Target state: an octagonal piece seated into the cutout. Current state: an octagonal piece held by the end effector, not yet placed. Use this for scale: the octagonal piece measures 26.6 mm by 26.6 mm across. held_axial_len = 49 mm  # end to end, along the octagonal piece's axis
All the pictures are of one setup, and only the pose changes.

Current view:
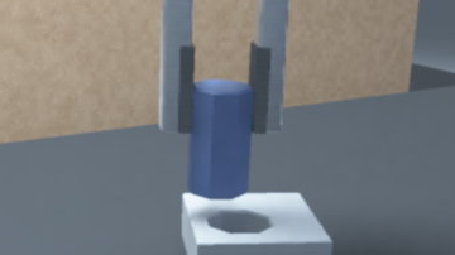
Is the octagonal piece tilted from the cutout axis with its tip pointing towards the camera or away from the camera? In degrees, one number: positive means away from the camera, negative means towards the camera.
0.0

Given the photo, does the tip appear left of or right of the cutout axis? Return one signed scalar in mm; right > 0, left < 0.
-10.9

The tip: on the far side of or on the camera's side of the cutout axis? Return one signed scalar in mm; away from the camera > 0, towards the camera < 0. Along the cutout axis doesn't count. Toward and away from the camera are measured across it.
7.9
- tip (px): (217, 191)

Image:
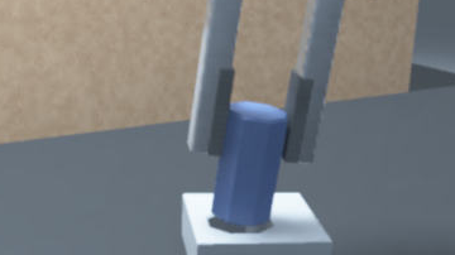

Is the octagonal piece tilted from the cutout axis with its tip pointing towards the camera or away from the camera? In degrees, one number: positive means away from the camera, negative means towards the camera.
1.9

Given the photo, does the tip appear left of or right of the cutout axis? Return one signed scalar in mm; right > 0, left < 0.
0.1

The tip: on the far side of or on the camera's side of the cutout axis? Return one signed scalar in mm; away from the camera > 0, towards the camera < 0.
0.0
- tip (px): (240, 214)

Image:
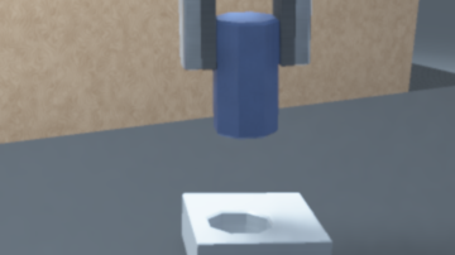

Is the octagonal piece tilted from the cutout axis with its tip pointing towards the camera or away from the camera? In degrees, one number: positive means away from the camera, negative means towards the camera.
2.5

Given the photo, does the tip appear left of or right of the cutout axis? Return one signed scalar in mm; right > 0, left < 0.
0.5

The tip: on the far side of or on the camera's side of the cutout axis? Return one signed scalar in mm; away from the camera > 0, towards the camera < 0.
-2.0
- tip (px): (245, 130)
